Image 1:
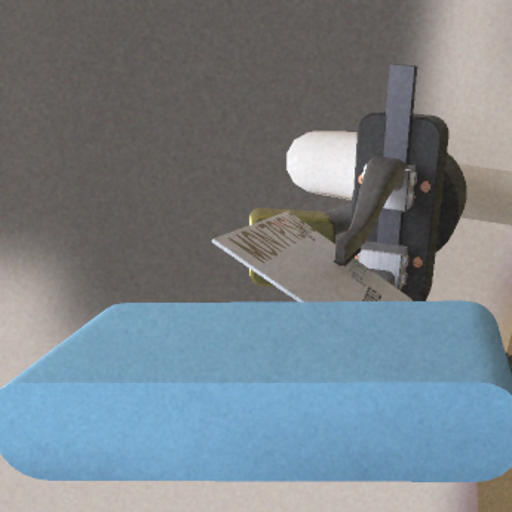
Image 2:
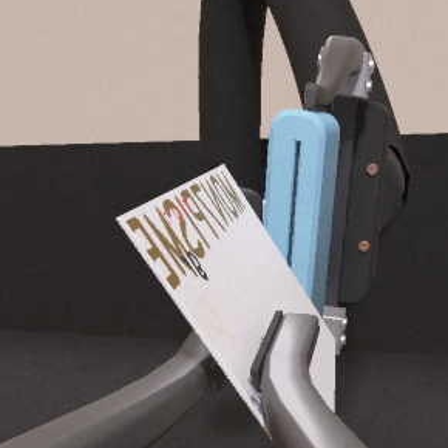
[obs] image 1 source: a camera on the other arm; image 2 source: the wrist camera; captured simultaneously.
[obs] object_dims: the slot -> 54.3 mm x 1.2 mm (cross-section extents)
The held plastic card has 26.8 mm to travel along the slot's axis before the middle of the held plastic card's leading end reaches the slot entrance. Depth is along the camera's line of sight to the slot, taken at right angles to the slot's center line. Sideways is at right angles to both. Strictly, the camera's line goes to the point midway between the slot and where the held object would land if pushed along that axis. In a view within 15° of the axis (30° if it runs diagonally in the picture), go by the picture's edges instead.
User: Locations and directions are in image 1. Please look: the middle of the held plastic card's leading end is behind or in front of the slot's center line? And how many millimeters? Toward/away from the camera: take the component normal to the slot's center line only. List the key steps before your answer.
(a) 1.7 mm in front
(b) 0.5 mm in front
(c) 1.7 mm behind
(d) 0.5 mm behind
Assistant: Tip at (310, 308), slot at (283, 342)
Gap along the axis ≈ 26.8 mm
Pushed straight in, it lands at (288, 353)
Its miss has a component of 8.0 px away from the viewer
Scale that way ≈ 4.59 px/mm
Offset = 8.0 / 4.59 = 1.7 mm
So: c
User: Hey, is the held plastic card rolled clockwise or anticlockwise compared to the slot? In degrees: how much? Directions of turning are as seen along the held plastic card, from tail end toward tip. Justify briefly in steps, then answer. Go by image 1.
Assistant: Across its tip, its midline runs from (217, 243) to (399, 369)
Matched to the slot, that would run from (202, 309) to (419, 307)
So it's rolled about 36° anticlockwise
So: 36° anticlockwise
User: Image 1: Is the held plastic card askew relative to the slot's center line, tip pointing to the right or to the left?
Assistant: left
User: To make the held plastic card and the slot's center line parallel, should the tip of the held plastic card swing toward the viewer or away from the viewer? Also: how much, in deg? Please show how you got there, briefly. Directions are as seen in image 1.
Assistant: Tip at (310, 308)
50 mm back along its center line: (337, 273)
If it were straight, that would be at (336, 253)
The difference has a component of 16.5 px away from the viewer
At about 3.14 px/mm, that's 16.5 / 3.14 = 5.3 mm
Its tail end leans asin(5.3 / 50) = 6° that way, so its tip points toward the viewer
So: 6° away
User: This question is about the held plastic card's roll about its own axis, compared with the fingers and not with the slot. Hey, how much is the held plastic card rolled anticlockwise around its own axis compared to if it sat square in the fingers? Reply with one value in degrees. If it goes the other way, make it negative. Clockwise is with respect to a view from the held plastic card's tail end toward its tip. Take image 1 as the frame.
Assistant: 30
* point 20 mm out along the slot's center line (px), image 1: (301, 308)
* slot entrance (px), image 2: (290, 235)
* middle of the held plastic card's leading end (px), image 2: (280, 256)
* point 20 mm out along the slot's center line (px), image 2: (277, 247)
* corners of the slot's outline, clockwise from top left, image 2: (295, 145), (299, 146), (286, 318), (282, 318)
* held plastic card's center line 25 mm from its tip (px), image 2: (271, 279)
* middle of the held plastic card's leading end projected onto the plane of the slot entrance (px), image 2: (298, 239)
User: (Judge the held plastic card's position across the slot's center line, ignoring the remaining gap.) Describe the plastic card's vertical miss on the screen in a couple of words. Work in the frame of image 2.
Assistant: Too far down
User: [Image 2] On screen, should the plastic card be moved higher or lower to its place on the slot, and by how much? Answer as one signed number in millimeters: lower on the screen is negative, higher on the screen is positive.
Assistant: +1.0 mm
